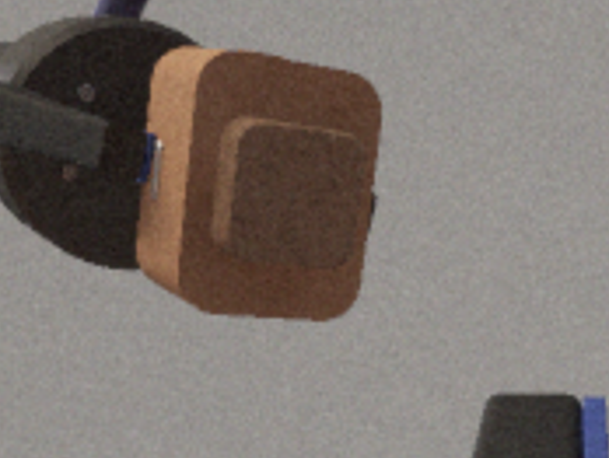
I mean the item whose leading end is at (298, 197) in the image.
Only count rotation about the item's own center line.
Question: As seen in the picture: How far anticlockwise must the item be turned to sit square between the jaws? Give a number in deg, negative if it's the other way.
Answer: -7
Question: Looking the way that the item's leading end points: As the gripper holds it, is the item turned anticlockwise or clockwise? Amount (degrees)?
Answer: Clockwise, 7 degrees
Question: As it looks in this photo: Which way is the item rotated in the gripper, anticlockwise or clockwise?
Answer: Anticlockwise
